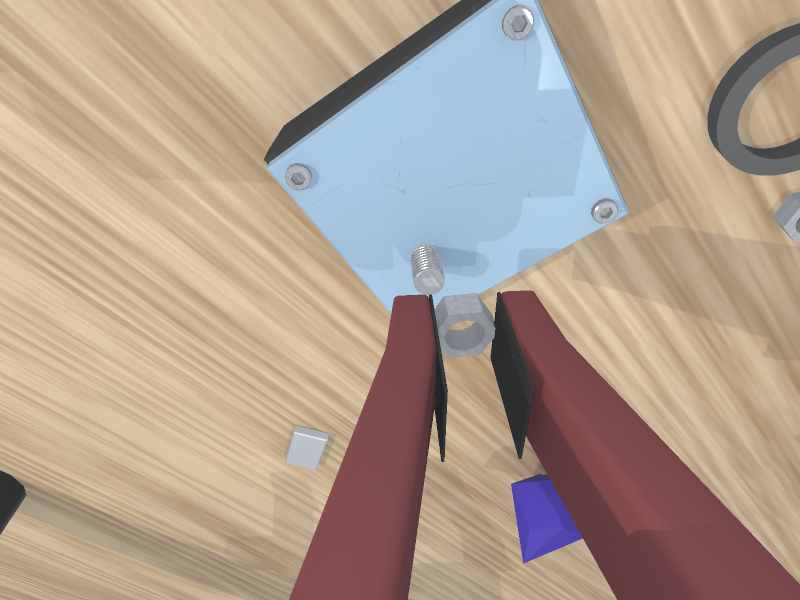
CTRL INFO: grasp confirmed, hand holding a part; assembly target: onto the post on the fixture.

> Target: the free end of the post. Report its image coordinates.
(429, 282)
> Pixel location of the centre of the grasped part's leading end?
(459, 315)
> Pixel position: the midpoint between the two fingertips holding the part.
(462, 327)
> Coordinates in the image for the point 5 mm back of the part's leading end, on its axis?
(463, 330)
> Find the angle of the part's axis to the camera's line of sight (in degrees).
42
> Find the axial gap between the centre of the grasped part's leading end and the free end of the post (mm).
13.9
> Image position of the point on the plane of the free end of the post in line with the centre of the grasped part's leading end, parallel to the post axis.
(451, 282)
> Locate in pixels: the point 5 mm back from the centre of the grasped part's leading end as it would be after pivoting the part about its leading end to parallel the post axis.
(462, 329)
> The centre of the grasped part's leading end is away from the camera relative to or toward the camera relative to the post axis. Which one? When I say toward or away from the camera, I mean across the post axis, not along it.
away
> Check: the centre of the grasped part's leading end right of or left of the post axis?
right
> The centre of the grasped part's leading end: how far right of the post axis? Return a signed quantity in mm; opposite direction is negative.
5.3
